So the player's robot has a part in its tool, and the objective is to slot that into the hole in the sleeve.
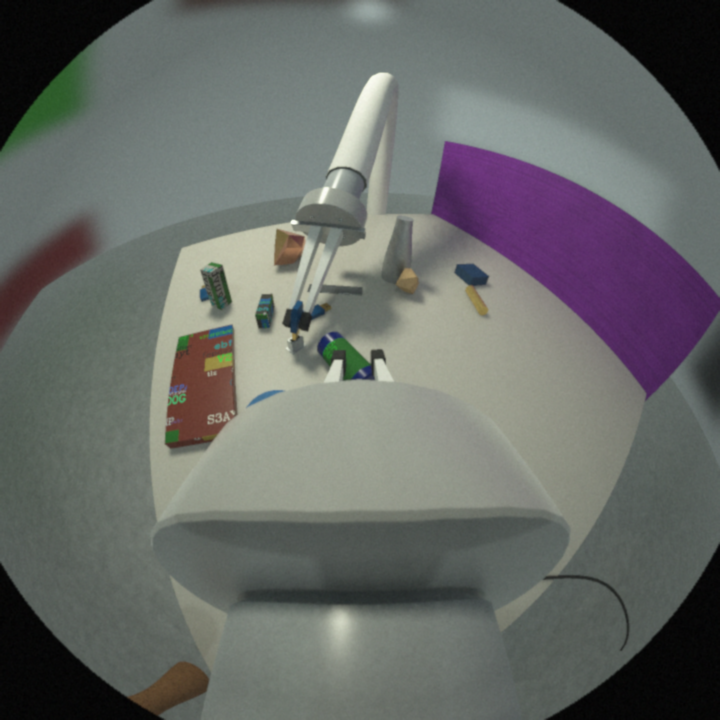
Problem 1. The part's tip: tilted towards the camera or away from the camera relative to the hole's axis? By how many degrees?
away, 3 degrees
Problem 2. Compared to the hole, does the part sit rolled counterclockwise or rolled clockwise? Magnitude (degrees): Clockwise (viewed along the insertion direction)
Hard to tell from this view: probably between 12 degrees counterclockwise and 44 degrees counterclockwise. I'd look again from closer, or from another side.
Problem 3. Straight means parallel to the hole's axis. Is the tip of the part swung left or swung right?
It's swung left.
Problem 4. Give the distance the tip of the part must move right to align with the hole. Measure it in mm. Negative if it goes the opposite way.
-1.0
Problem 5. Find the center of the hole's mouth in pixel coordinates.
(295, 338)
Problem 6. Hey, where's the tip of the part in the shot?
(295, 336)
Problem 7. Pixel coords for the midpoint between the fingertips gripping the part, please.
(295, 327)
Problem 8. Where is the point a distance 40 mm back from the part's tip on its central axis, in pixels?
(297, 307)
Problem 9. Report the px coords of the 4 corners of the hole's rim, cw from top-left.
(289, 340), (298, 334), (300, 336), (292, 342)
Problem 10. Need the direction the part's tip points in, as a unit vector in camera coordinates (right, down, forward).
[-0.20, 0.65, 0.74]
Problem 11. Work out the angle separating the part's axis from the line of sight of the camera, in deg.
45 degrees
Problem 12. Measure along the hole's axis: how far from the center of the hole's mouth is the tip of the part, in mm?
3.6 mm
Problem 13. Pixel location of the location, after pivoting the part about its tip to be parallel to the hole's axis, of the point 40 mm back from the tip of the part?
(292, 307)
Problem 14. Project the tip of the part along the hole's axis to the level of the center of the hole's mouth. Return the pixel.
(296, 338)
